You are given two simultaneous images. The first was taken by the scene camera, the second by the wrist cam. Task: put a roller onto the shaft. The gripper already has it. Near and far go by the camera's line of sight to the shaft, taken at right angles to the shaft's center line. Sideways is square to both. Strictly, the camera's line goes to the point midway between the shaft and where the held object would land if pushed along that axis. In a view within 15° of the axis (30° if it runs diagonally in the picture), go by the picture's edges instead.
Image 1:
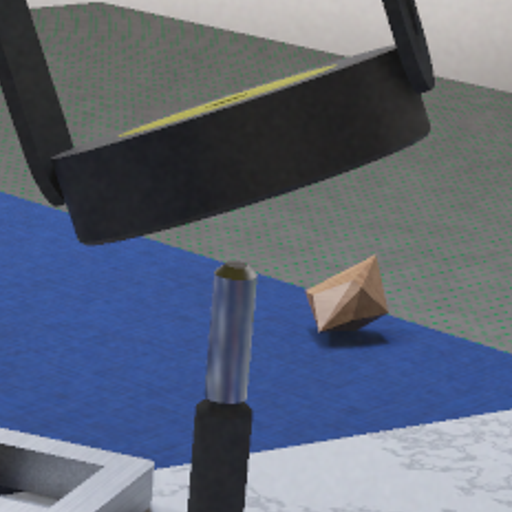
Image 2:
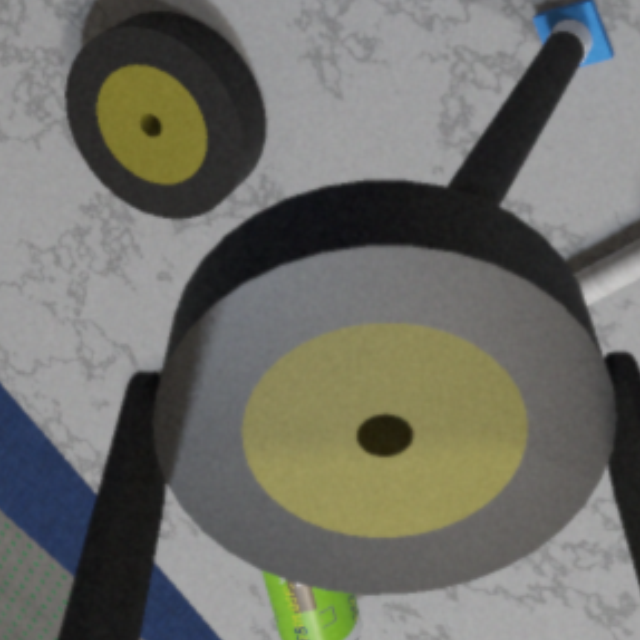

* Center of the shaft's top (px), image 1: (236, 264)
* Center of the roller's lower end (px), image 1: (254, 188)
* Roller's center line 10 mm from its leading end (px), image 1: (233, 123)
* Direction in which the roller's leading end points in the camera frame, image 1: [0.31, 0.94, 0.11]
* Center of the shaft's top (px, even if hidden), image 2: (418, 284)
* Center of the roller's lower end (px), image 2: (381, 353)
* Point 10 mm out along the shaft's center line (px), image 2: (391, 327)
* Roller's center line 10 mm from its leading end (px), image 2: (383, 412)
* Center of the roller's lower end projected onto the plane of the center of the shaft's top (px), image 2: (410, 306)
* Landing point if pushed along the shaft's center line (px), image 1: (248, 259)

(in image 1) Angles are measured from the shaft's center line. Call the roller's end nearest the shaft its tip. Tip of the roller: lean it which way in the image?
Left

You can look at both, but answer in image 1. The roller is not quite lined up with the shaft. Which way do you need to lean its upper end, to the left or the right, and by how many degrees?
To the right, 22°

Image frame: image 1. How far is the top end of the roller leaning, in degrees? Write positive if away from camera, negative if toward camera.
+9°

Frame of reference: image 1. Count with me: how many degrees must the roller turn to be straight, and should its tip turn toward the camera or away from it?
9 degrees, away from the camera.

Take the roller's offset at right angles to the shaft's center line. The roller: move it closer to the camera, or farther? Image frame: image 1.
Closer

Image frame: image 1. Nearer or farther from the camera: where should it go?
nearer
